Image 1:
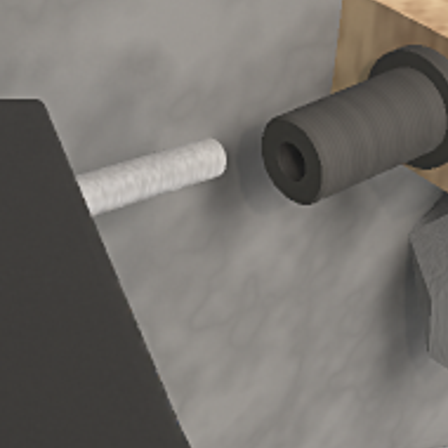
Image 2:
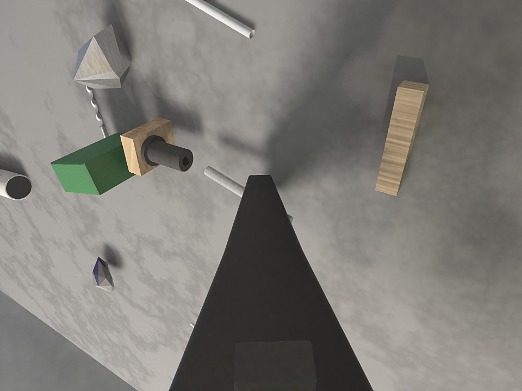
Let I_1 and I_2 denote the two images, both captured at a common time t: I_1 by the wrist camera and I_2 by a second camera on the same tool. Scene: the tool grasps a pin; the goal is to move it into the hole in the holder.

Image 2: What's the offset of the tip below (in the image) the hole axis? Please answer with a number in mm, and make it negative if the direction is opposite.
1.1
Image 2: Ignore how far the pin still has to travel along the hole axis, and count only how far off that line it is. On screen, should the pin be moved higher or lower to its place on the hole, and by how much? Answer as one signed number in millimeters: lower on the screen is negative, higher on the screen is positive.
+1.1 mm
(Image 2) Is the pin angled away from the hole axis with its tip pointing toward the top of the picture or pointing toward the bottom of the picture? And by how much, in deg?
11.8° up
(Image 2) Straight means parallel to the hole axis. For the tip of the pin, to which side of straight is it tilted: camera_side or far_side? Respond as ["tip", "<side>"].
["tip", "camera_side"]
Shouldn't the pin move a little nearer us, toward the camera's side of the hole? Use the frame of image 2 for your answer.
Yes
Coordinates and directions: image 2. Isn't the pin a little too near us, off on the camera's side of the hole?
No
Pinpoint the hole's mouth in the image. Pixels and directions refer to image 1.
(291, 161)
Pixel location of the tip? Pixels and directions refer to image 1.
(210, 157)
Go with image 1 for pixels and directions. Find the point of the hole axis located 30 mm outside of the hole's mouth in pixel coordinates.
(69, 256)
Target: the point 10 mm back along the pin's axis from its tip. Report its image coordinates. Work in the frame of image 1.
(144, 177)
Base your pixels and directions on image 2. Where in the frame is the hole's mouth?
(186, 160)
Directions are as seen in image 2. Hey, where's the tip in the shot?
(207, 170)
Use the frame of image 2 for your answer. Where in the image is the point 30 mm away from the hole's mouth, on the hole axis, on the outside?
(242, 178)
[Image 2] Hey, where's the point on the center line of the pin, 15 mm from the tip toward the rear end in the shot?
(233, 186)
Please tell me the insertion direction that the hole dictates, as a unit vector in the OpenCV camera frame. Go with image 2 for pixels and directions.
[-0.85, -0.29, 0.44]
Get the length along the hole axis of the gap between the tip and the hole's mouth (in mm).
9.9
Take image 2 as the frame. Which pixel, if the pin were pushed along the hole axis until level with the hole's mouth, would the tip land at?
(190, 164)
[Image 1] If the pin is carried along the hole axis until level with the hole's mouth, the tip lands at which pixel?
(279, 129)
